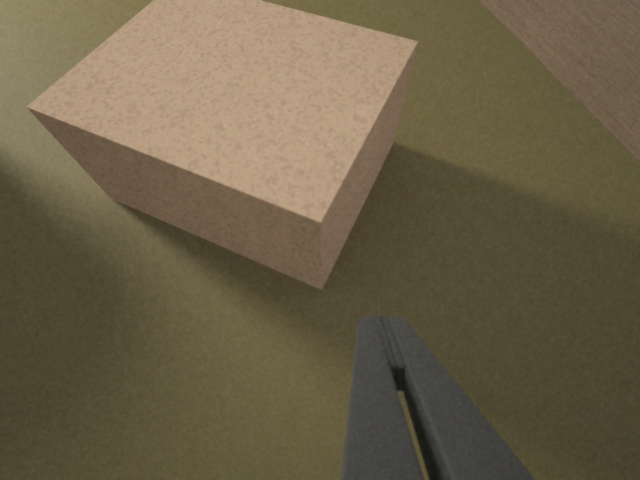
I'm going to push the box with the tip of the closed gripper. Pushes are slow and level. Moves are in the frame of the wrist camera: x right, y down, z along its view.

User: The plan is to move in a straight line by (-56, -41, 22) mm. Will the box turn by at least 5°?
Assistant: No.
